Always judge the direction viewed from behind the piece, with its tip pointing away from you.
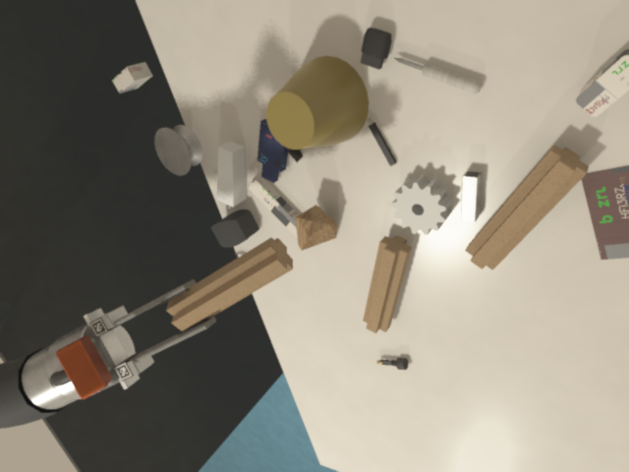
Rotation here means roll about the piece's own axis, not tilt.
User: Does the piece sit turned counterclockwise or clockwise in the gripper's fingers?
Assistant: Clockwise
